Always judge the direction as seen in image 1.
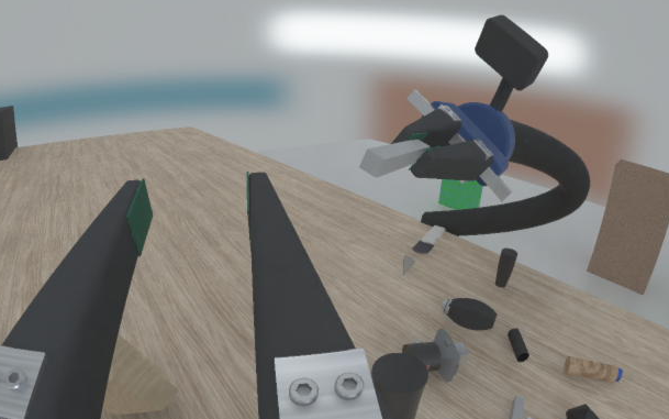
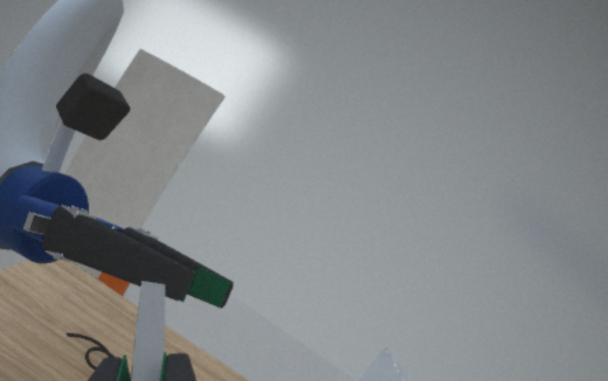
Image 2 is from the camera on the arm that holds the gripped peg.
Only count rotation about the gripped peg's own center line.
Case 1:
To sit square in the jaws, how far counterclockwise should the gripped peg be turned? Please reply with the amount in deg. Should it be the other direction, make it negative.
-16

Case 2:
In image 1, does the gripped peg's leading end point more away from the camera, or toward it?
Toward

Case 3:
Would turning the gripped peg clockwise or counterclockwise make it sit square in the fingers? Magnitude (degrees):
Clockwise, 16 degrees
